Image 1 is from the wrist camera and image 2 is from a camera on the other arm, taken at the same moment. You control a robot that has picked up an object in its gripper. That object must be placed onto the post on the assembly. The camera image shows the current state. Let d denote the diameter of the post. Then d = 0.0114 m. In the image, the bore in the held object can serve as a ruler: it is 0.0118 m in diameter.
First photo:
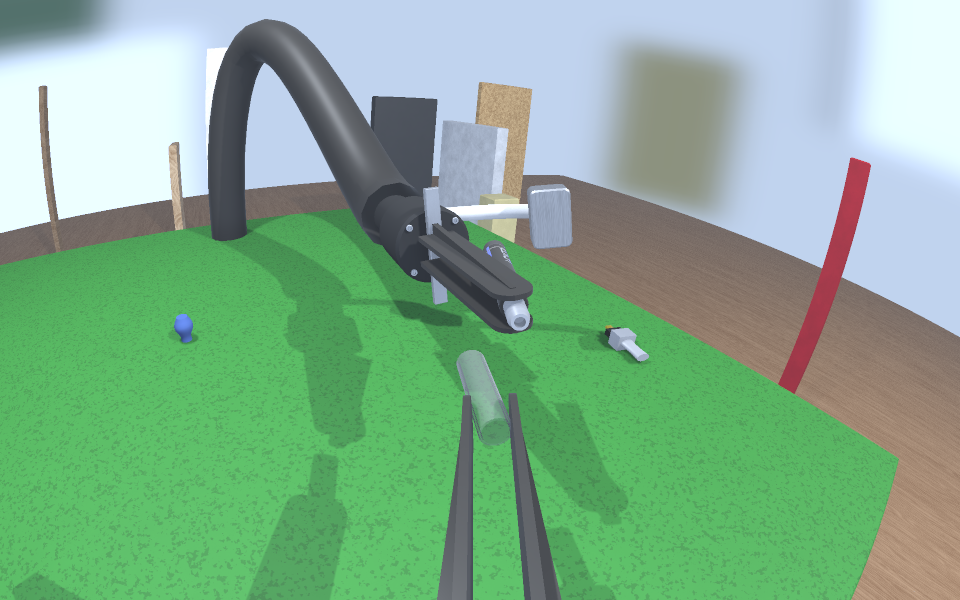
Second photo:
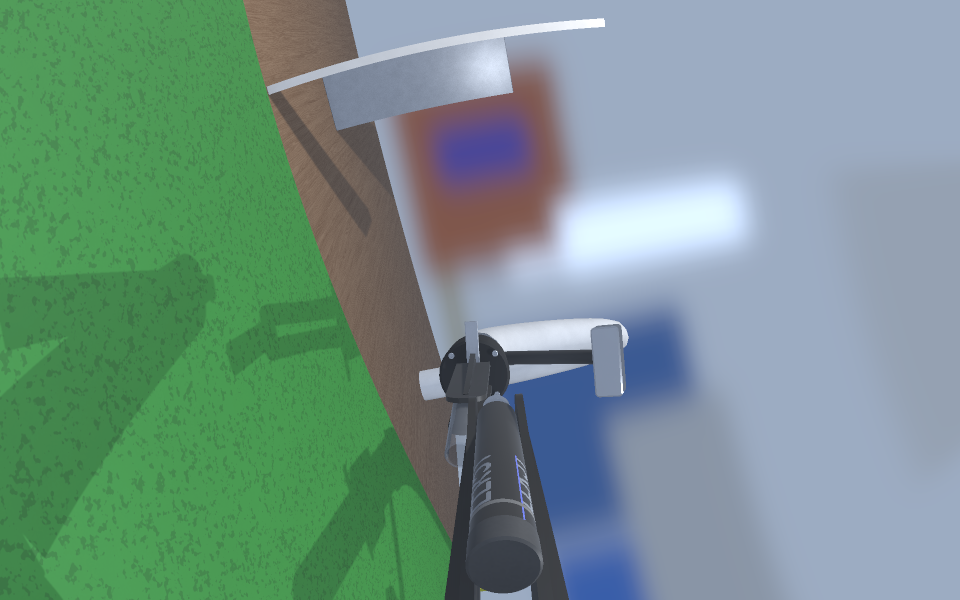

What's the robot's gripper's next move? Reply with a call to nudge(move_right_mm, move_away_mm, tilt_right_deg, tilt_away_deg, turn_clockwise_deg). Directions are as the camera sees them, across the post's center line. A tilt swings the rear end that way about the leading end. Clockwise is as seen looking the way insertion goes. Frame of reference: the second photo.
nudge(14.5, -26.5, 1, 7, 0)
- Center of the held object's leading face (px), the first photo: [470, 362]
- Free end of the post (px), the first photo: [520, 322]
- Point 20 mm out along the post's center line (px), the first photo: [527, 343]
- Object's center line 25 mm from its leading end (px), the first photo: [481, 391]
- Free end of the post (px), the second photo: [496, 404]
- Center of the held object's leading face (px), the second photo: [459, 455]
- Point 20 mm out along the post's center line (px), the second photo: [495, 391]
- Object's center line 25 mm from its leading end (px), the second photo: [462, 429]
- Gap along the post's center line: 3 mm
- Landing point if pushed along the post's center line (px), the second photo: [459, 458]
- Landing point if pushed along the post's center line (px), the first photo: [470, 358]
